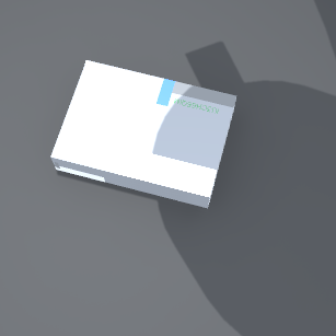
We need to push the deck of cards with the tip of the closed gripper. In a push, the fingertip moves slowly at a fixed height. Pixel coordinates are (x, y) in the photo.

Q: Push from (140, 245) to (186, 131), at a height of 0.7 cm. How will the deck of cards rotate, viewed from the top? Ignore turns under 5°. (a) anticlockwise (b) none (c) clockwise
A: a
